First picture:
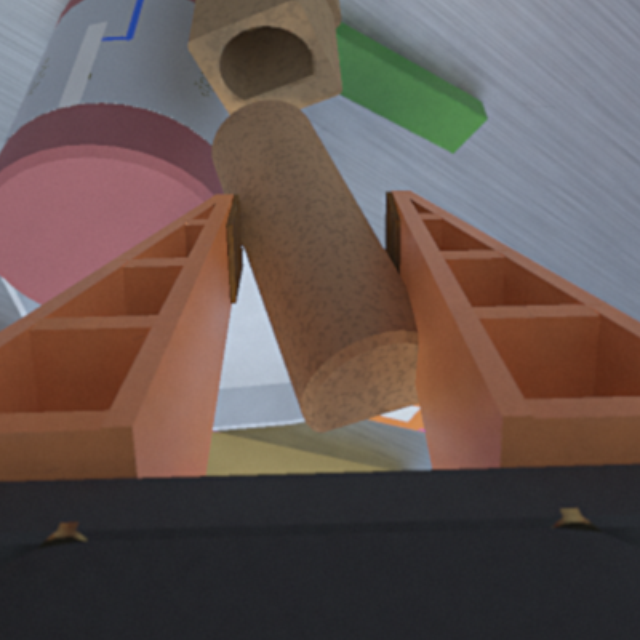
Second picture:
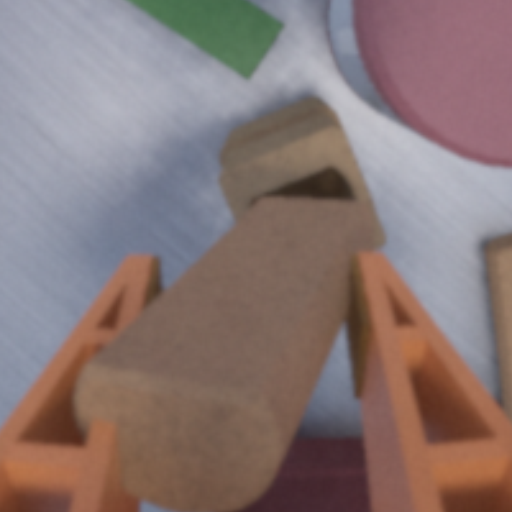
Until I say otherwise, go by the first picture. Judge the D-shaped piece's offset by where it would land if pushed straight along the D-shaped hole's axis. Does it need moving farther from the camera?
No.
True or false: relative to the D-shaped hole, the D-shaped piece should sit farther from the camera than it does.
False
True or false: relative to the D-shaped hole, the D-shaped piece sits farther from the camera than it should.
True
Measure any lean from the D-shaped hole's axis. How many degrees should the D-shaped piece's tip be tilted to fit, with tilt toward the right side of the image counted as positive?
15°
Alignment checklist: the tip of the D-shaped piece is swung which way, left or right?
left
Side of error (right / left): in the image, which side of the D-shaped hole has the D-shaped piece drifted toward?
Left
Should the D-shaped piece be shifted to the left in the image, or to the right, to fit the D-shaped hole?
It should be shifted to the right.
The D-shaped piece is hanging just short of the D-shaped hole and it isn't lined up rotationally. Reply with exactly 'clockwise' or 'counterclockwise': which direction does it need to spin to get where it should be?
counterclockwise
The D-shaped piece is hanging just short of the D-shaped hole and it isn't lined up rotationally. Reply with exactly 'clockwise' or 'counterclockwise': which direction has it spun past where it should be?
clockwise
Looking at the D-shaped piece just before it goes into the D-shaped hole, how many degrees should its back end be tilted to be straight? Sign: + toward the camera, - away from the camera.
-6°
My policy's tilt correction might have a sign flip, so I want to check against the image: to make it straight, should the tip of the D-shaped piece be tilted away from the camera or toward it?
The tip should be tilted toward the camera.
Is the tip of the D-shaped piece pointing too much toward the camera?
No
